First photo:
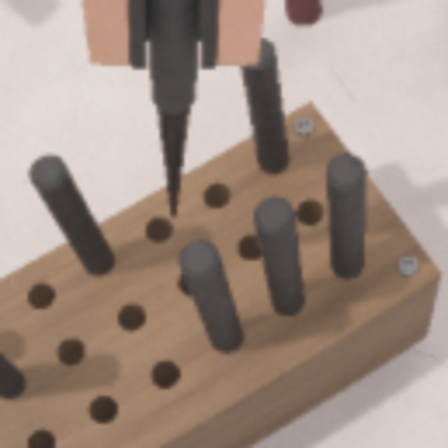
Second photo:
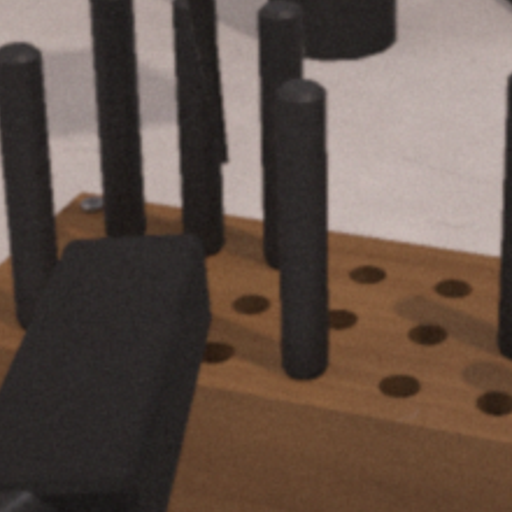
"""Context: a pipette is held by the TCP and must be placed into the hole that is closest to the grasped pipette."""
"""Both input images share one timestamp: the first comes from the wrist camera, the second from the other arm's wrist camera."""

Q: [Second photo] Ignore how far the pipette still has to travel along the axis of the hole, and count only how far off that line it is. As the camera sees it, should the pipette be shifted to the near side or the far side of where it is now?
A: the far side
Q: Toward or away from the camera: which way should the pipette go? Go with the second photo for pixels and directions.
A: Away from the camera
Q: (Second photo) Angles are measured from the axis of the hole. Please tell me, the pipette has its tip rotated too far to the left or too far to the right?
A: Too far to the right.
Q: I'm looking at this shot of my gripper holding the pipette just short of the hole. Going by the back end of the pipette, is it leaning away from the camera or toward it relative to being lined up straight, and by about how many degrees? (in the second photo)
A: Away from the camera, 6°
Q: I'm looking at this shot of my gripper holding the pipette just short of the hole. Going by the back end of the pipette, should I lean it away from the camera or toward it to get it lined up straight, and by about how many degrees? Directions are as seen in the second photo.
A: Toward the camera, 6°
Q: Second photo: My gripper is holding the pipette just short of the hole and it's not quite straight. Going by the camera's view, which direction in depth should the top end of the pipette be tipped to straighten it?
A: Toward the camera
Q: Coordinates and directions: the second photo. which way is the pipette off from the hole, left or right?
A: left
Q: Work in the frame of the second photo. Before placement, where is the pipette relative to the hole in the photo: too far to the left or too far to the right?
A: It's too far to the left.
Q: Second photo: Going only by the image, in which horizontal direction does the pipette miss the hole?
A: Leftward
